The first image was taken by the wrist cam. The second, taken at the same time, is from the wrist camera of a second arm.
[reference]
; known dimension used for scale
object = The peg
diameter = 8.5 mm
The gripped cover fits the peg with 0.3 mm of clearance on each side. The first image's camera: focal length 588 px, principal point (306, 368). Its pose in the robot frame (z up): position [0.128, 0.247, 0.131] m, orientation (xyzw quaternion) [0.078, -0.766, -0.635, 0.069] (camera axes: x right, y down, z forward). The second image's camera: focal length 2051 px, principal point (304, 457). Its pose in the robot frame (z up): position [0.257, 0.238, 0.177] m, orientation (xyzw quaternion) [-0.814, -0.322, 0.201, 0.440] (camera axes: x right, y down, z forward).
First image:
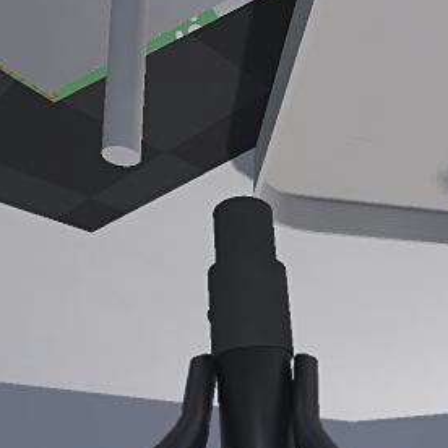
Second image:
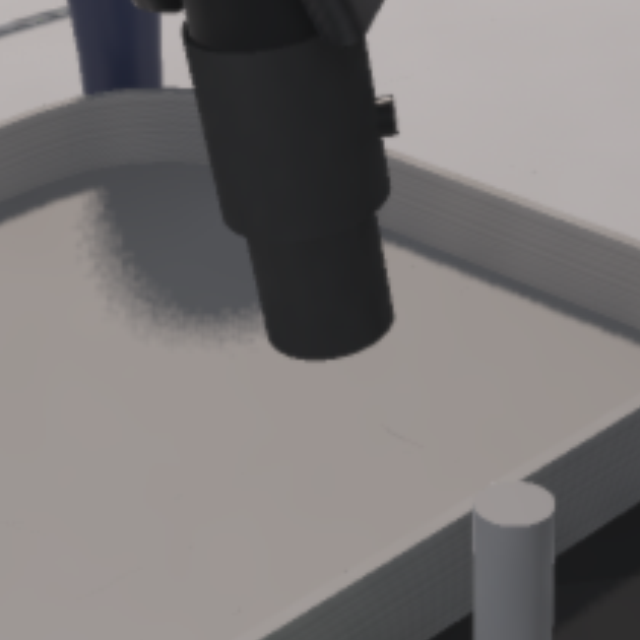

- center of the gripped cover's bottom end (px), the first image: (242, 212)
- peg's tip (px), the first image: (121, 156)
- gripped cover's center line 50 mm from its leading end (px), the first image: (257, 415)
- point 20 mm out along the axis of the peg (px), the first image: (116, 238)
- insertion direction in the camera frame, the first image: [-0.01, -0.98, 0.18]
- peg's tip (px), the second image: (514, 503)
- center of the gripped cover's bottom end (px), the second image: (331, 327)
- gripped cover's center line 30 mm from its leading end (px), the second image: (282, 79)
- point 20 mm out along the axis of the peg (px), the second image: (516, 334)
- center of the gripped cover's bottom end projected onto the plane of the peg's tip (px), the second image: (334, 404)
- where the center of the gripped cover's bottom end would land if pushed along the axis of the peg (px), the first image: (243, 173)
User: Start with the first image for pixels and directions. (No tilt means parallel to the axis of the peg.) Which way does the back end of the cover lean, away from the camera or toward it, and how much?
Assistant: Toward the camera, 7 degrees.
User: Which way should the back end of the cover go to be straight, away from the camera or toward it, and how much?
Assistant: Away from the camera, 7 degrees.
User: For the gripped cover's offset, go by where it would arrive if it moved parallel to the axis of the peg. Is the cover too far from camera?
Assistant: Yes
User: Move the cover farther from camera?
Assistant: No
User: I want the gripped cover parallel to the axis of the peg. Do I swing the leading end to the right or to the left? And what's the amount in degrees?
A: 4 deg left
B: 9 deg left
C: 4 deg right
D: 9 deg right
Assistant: C
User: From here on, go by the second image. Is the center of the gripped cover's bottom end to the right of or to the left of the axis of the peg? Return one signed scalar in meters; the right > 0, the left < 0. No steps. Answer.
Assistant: -0.019
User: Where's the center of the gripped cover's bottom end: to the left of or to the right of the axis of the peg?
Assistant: left
